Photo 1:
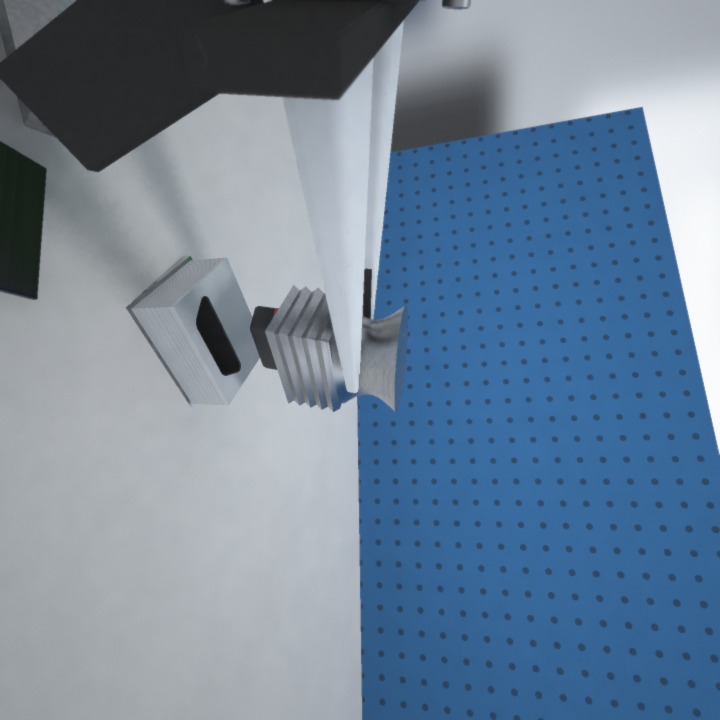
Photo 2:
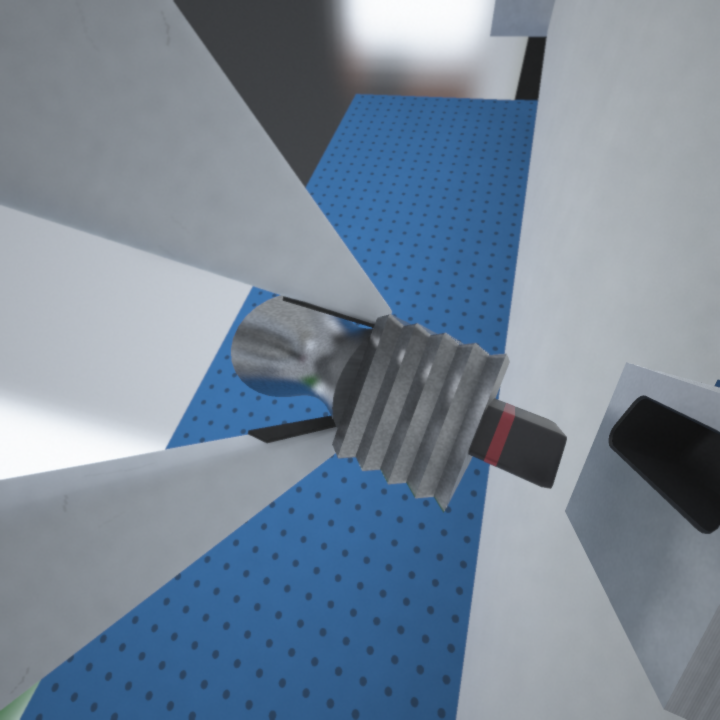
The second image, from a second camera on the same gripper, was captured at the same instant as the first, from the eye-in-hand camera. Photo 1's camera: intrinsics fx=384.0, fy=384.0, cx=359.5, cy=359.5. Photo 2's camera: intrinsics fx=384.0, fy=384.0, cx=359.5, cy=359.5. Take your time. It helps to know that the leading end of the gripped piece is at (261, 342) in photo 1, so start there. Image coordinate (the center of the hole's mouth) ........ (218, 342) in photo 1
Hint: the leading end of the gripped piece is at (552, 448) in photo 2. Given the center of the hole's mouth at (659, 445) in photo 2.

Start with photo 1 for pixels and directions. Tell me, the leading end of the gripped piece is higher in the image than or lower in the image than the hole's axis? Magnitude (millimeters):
0.3 mm lower

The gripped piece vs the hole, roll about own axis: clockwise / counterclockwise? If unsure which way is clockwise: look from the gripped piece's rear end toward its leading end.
Counterclockwise

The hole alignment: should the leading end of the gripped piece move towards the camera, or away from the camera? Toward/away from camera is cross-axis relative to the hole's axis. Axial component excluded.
Towards

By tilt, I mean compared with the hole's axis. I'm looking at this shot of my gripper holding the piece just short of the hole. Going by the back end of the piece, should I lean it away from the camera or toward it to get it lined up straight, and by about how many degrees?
Toward the camera, 4°
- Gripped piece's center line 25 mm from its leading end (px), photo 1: (313, 350)
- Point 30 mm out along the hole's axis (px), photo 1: (280, 340)
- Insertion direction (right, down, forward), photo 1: [-0.96, 0.00, 0.29]
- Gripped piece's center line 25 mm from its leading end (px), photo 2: (440, 402)
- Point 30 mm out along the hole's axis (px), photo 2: (492, 393)
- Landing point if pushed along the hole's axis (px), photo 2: (625, 472)
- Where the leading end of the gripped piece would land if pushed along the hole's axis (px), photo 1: (233, 342)
